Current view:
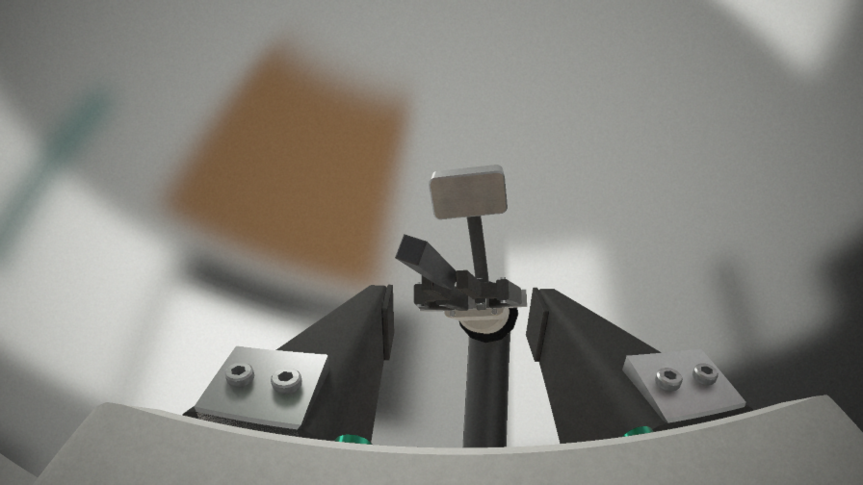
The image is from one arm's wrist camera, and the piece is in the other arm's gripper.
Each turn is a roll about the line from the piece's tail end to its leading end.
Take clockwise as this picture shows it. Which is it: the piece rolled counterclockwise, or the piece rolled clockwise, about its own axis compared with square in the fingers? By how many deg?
clockwise, 21.6°
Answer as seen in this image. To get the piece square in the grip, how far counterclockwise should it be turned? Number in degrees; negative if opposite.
+21.6
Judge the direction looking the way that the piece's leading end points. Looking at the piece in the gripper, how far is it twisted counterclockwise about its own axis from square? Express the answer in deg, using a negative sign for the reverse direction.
+21.6
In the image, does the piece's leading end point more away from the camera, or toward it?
toward
